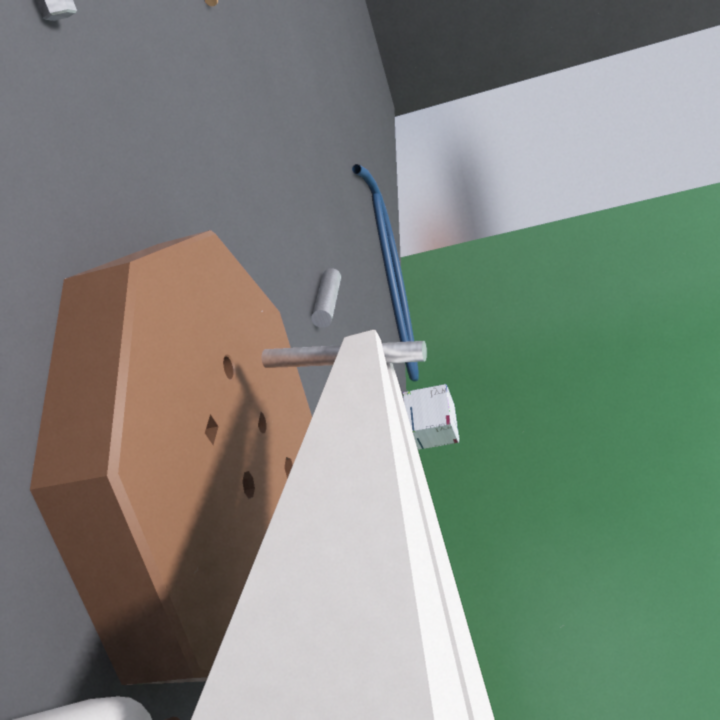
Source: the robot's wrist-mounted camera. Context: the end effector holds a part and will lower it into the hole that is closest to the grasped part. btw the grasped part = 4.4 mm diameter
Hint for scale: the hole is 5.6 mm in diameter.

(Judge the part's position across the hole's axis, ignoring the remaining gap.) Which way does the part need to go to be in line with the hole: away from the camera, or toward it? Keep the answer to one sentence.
It needs to go toward the camera.
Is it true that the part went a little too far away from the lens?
Yes
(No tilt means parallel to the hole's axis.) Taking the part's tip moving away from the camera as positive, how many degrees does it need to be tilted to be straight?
-6°
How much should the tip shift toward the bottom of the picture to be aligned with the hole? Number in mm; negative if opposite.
0.3
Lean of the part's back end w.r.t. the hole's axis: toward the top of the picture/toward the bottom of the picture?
Down
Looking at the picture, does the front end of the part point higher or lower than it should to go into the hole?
higher
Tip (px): (266,358)
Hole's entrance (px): (229,367)
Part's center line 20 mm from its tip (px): (346,354)
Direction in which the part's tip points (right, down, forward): [-0.95, 0.04, 0.31]
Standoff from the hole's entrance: 8.6 mm
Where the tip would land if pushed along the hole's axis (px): (232,365)
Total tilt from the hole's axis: 10°
